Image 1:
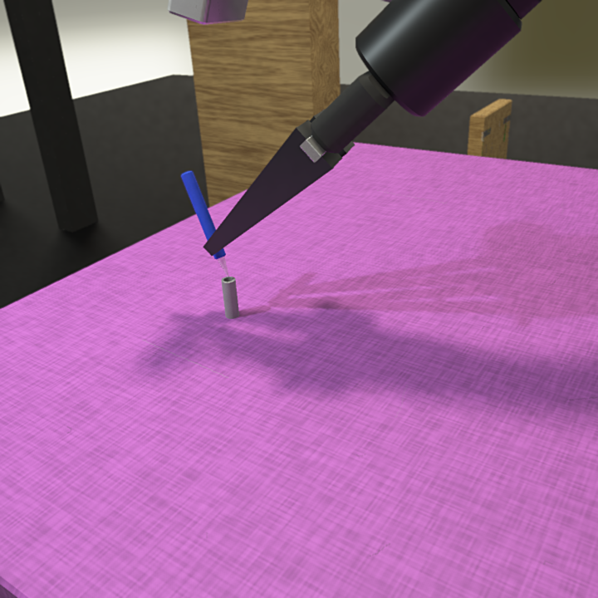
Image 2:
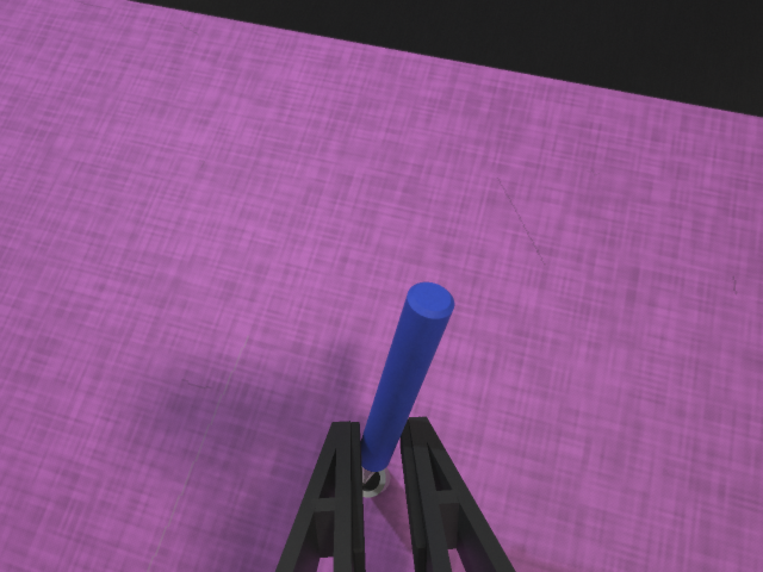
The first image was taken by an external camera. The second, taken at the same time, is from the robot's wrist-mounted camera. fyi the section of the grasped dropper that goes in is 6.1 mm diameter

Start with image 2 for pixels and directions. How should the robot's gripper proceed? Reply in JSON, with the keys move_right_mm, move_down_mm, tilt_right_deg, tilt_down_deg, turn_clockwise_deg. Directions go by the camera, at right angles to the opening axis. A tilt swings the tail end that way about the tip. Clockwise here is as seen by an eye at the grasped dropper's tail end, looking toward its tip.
{"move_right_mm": 0.8, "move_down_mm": -0.8, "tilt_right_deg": -13, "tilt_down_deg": 24, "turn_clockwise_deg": 0}
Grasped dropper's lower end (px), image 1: [228, 277]
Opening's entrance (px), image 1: [228, 279]
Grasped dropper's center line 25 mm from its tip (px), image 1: [215, 245]
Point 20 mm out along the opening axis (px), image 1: [225, 255]
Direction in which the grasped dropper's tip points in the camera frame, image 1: [0.37, 0.93, 0.10]
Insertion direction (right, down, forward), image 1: [0.06, 0.88, 0.47]
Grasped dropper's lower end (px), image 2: [364, 481]
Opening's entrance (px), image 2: [367, 478]
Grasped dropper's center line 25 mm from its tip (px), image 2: [379, 441]
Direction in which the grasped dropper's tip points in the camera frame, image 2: [-0.17, 0.67, 0.73]
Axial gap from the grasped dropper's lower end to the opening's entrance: 2.5 mm
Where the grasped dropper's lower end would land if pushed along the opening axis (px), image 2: [365, 481]
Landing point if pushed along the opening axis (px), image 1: [228, 280]
